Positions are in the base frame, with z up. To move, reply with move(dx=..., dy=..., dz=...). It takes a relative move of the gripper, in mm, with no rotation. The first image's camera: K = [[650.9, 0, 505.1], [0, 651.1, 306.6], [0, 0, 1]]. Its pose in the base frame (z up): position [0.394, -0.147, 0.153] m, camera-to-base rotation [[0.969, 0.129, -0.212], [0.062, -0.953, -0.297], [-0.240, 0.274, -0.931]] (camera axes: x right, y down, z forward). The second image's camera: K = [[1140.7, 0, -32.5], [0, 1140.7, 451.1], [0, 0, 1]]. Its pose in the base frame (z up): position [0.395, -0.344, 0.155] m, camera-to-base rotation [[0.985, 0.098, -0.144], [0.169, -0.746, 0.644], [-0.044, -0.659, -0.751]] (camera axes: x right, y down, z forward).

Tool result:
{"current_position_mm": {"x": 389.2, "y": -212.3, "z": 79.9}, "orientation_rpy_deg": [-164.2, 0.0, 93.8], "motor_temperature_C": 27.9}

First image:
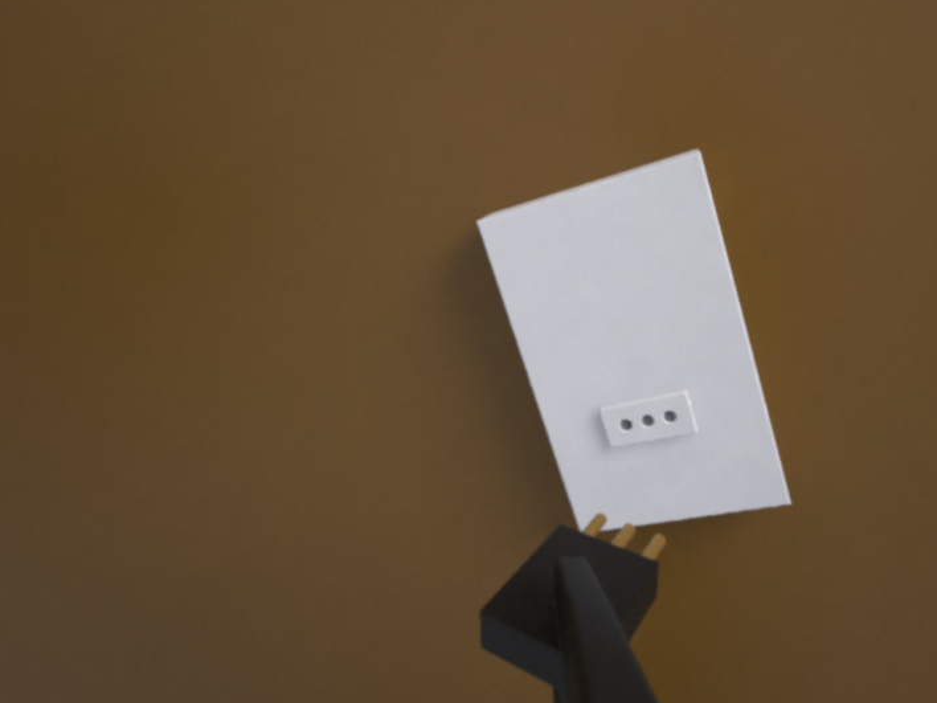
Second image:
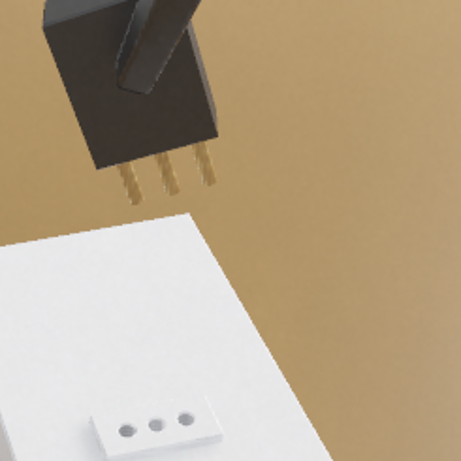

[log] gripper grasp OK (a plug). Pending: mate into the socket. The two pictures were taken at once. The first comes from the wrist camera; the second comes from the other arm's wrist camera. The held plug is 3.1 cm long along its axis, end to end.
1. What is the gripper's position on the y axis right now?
-212.3 mm
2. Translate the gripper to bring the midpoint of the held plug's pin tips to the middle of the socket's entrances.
move(dx=1.4, dy=-2.2, dz=-44.8)
